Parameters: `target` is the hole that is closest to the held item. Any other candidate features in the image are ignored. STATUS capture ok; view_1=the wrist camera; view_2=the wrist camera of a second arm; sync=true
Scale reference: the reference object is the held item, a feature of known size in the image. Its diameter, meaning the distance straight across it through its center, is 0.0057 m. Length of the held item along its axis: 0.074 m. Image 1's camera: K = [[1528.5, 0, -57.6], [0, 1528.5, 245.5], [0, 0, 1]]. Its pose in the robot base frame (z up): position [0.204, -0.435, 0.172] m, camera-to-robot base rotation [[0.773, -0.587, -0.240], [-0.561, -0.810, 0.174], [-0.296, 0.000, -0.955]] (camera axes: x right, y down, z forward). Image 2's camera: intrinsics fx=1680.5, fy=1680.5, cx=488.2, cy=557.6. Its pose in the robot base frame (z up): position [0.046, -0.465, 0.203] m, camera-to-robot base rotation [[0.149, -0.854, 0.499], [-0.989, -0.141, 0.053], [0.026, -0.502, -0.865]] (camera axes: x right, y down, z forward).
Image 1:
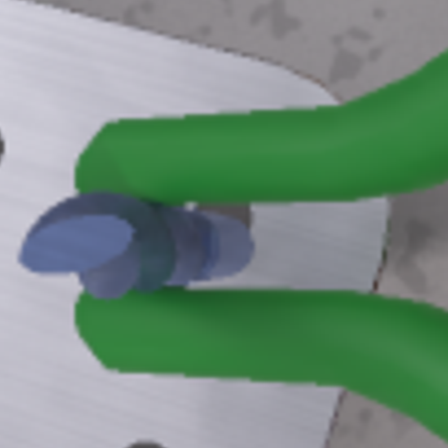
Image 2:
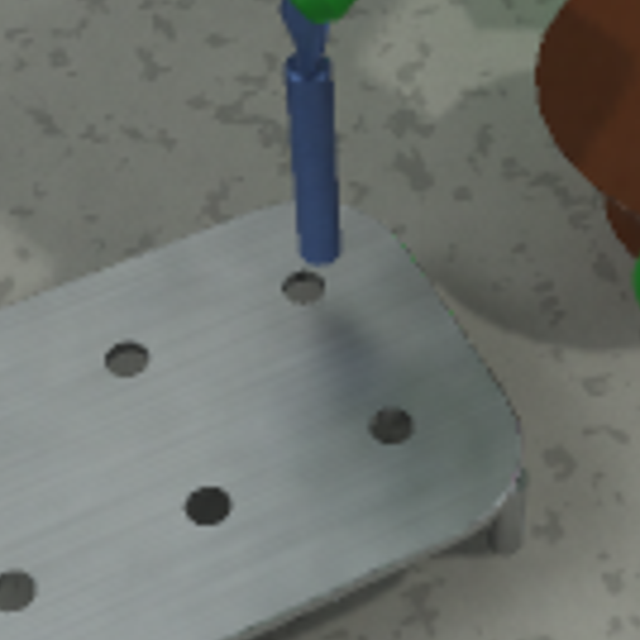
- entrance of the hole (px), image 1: [222, 218]
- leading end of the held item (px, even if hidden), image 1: [223, 246]
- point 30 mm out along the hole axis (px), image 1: [176, 212]
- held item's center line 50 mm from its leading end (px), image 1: [147, 245]
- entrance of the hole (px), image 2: [304, 287]
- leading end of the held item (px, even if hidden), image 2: [320, 252]
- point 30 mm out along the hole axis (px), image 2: [287, 132]
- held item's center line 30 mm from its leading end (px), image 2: [309, 83]
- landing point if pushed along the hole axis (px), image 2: [324, 294]
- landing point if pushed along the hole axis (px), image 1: [234, 246]
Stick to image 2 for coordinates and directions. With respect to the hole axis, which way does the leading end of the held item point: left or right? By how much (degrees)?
left, 1°
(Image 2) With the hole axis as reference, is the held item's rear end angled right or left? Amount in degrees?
right, 1°
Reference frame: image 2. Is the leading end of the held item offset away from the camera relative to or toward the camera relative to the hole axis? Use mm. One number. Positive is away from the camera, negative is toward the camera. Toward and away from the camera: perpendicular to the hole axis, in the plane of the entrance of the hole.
-1
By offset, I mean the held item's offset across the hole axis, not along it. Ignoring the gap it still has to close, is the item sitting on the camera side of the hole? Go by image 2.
Yes
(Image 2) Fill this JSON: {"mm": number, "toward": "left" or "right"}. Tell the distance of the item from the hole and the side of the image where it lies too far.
{"mm": 3, "toward": "right"}
